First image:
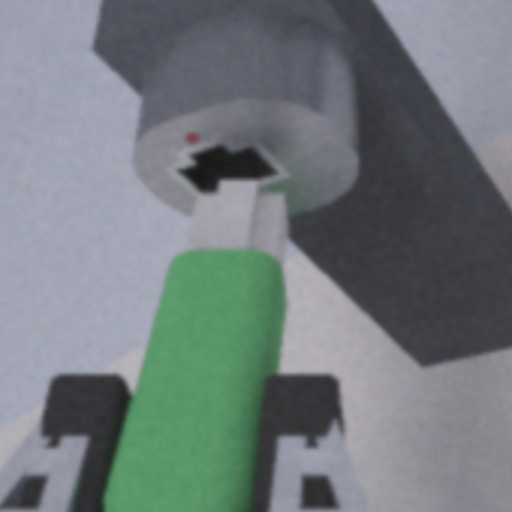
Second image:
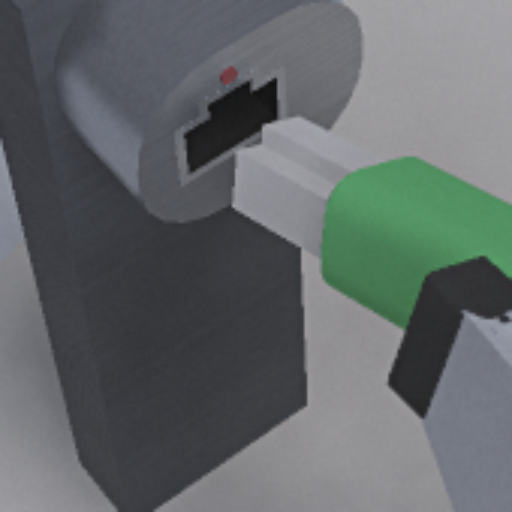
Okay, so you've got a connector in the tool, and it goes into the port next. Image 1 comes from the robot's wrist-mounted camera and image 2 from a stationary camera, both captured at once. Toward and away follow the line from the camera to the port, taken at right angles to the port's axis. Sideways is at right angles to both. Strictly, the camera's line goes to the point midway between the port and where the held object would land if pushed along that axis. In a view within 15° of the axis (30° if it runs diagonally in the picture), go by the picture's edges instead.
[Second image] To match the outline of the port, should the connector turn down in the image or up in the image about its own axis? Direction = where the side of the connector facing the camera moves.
Down
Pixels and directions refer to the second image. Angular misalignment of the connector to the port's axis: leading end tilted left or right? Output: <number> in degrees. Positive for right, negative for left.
-12
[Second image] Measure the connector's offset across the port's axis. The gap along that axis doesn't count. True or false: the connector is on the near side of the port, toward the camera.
False
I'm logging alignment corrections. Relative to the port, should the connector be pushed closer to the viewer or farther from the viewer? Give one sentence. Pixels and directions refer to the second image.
It should be pushed closer to the viewer.
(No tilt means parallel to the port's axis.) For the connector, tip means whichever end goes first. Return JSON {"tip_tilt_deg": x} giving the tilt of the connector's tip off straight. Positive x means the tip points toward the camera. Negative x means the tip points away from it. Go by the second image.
{"tip_tilt_deg": -14}
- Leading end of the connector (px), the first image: [243, 212]
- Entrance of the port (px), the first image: [227, 171]
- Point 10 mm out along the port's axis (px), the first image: [222, 232]
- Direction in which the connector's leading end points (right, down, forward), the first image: [-0.01, -0.60, 0.80]
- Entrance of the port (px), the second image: [232, 126]
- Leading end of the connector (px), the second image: [274, 167]
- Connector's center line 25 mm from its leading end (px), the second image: [440, 258]
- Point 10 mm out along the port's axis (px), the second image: [289, 184]
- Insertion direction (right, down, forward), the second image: [-0.59, -0.61, 0.53]
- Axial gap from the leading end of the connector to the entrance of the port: 5.6 mm
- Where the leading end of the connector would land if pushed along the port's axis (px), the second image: [243, 135]
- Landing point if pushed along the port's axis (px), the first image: [246, 179]
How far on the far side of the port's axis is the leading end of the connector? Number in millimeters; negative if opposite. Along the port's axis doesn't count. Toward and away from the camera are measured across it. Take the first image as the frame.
+1.4
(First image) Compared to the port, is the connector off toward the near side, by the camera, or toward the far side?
Toward the far side, 1.4 mm.
